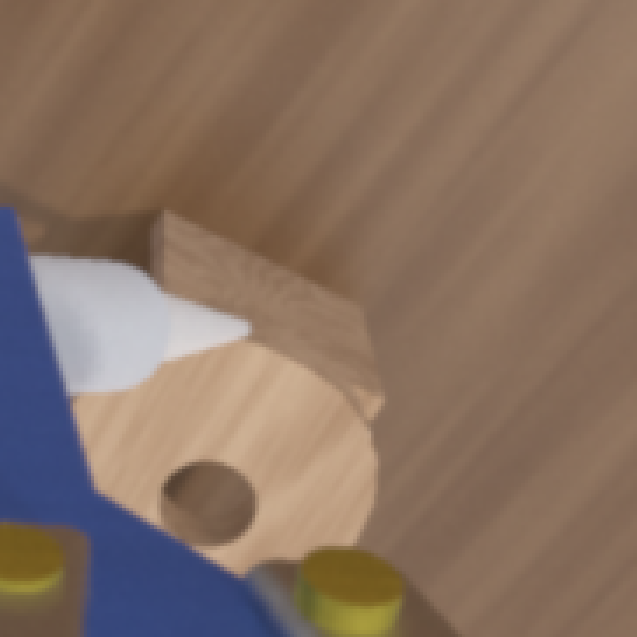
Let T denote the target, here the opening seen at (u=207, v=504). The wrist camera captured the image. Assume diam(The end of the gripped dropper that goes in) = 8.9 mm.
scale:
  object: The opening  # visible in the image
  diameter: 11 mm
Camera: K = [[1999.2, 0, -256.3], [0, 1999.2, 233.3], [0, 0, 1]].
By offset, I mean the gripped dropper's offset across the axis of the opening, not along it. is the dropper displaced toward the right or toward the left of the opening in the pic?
toward the right
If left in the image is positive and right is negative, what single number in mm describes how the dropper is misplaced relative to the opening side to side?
-4.9 mm
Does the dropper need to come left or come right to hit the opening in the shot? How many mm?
Left, 4.9 mm
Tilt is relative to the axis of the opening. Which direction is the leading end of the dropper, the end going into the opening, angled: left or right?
right
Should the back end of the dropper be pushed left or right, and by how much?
Right, 19°
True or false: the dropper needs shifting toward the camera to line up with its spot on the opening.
False
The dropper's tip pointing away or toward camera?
away
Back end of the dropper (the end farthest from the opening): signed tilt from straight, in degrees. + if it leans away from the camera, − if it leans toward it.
-23°
